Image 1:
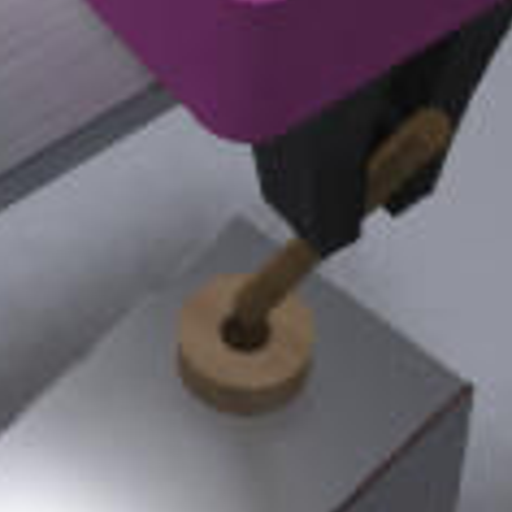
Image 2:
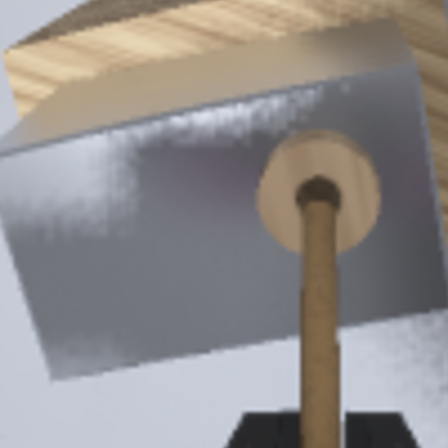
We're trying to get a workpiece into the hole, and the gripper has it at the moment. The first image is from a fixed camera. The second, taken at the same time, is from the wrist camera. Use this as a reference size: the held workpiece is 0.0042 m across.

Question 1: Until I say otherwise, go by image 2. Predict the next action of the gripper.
Swing the workpiece's back end 21 degrees towards the camera, pivoting on its leading end. Then push it straight in.

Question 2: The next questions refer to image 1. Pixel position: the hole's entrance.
(246, 330)

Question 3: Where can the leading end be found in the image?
(249, 305)

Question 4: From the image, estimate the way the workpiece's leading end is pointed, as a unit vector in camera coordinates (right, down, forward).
[-0.18, 0.32, 0.93]

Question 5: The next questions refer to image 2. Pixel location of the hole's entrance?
(318, 199)

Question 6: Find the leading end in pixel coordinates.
(318, 213)

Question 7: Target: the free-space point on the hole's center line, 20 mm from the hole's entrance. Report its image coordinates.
(317, 252)

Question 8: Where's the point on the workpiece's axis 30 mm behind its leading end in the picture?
(320, 396)

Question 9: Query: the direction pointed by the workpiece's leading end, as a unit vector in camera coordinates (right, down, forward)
[-0.01, -0.81, 0.59]

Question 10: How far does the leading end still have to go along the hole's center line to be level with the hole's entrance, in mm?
5.3 mm

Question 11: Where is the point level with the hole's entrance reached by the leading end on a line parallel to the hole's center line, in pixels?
(318, 201)

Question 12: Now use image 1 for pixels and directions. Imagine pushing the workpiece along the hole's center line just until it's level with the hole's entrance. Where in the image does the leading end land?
(247, 331)

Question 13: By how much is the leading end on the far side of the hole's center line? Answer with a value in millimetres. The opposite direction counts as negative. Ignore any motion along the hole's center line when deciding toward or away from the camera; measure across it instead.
-0.1
